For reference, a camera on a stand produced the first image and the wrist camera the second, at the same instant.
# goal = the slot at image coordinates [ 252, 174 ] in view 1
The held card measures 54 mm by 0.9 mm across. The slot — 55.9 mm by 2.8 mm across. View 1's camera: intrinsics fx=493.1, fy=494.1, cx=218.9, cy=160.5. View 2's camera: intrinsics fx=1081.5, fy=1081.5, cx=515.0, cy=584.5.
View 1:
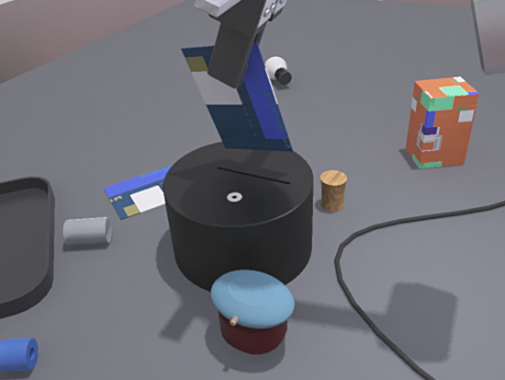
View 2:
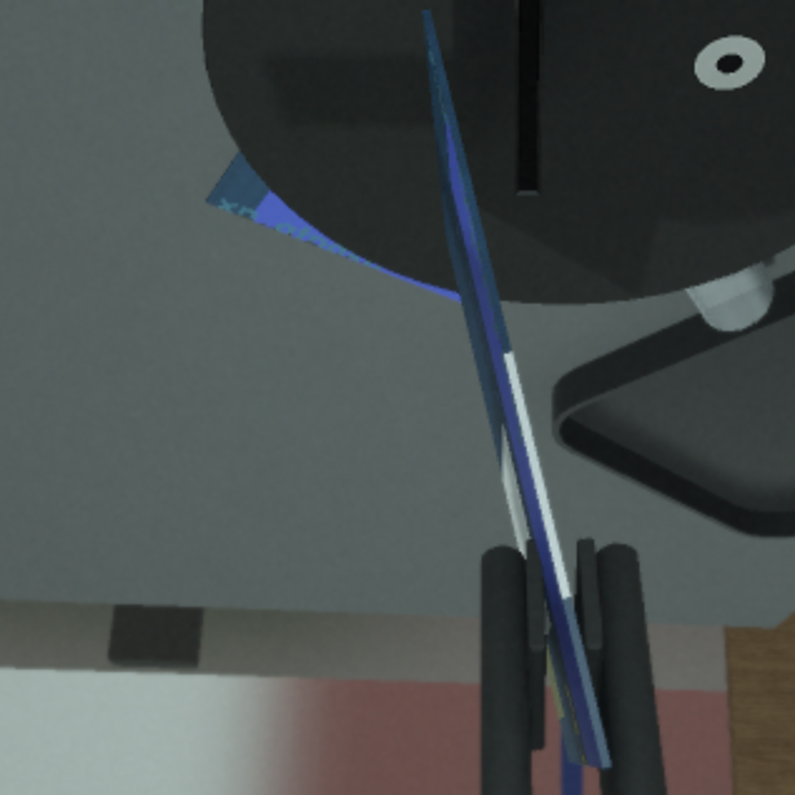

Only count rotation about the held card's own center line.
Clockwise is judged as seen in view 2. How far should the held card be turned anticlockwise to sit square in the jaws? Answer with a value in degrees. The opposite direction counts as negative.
+1
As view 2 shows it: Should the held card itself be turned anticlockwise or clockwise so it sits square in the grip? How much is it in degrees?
1 degree anticlockwise
